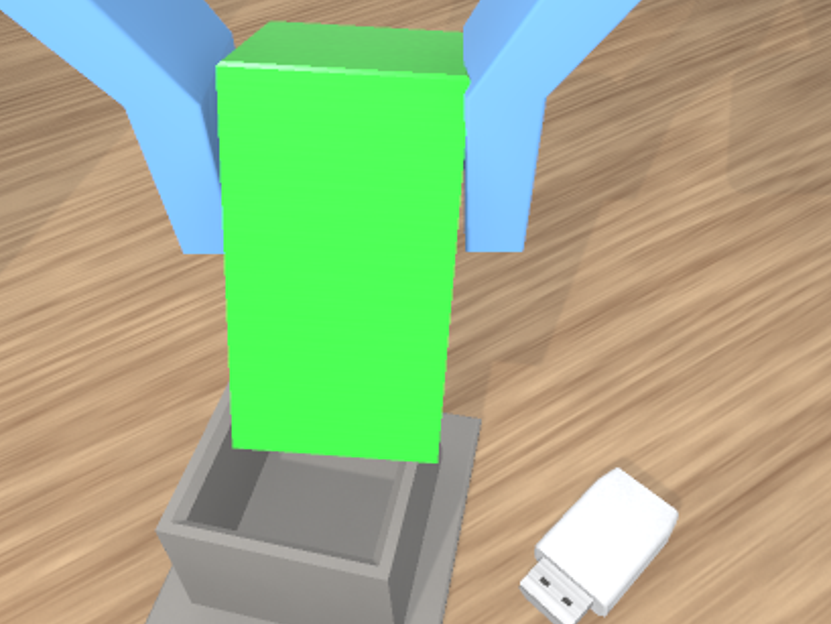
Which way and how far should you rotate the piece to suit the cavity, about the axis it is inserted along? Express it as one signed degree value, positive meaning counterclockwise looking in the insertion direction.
-10.6°
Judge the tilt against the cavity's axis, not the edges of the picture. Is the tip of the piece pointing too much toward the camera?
Yes
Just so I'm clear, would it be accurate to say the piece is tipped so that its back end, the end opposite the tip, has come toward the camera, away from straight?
No
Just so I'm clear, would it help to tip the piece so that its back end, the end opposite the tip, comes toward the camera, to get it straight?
Yes
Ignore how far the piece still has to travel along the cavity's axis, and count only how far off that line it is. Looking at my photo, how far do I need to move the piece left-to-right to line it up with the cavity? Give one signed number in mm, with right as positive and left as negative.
-10.2 mm
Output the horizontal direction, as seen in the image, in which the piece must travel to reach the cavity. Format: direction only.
left
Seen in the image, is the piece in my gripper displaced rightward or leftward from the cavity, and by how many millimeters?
Rightward, 10.2 mm
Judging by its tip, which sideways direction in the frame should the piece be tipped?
Right
